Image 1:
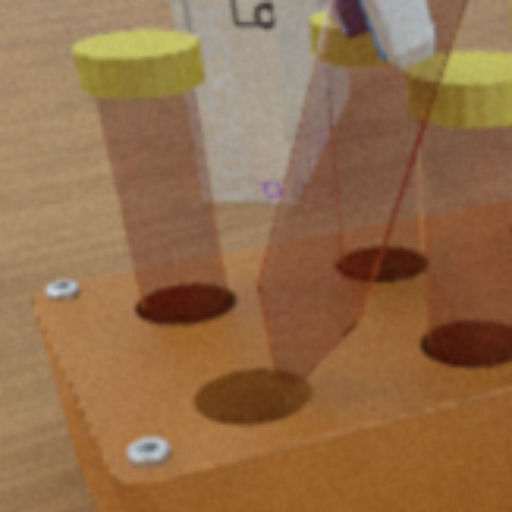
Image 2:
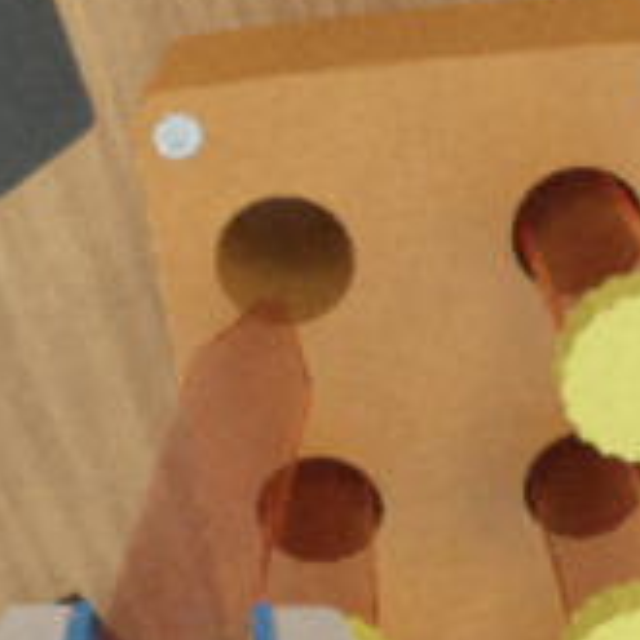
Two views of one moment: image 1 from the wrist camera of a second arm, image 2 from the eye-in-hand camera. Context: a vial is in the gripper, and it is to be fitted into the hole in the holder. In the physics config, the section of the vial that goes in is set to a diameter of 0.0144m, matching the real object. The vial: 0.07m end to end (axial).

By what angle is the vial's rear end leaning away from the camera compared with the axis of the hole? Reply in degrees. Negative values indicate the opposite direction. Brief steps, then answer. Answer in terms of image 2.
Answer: Tip at (273, 307)
30 mm back along its center line: (216, 496)
If it were straight, that would be at (265, 426)
The difference has a component of 83.1 px farther from the camera
At about 8.35 px/mm, that's 83.1 / 8.35 = 10.0 mm
Its rear end leans asin(10.0 / 30) = 19° that way, so its tip points closer to the camera
=> 19
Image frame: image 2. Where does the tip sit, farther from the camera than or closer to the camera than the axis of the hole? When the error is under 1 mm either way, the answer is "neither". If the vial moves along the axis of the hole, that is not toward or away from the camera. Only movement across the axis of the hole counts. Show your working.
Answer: Image 2: tip at (273, 307), hole at (284, 261)
Image 1: tip at (287, 378), hole at (253, 395)
Let g be the gap along the axis, d the offset away from image 2's camera, and s the offset to the right in image 2
s ≈ -1.0 mm
In image 2 it looks 5.6 mm out along the axis: 0.37 g + 0.93 d + 0.01 s = 5.6
In image 1 it looks 1.8 mm out along the axis: 0.89 g + 0.02 d + 0.46 s = 1.8
Solving: g = 2.4 mm, d = 5.1 mm
=> farther
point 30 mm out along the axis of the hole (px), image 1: (219, 181)
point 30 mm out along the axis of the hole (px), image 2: (278, 371)
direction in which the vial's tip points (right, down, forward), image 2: [0.22, -0.78, 0.59]
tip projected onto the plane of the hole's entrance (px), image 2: (274, 299)
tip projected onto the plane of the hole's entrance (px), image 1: (289, 393)
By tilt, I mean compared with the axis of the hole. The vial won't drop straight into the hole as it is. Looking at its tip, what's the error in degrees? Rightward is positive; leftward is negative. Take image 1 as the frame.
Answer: -20°
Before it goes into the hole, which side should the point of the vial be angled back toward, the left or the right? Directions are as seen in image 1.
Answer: It should be angled back toward the right.
